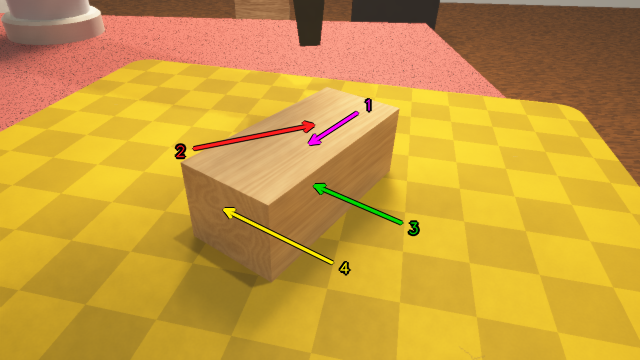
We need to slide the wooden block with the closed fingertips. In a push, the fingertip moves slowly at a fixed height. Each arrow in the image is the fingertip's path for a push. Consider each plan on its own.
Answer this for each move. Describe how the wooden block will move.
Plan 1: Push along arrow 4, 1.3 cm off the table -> It slides, and turns clockwise by about 40° (seen from above).
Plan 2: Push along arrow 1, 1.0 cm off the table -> It slides, and turns counterclockwise by about 15° (seen from above).
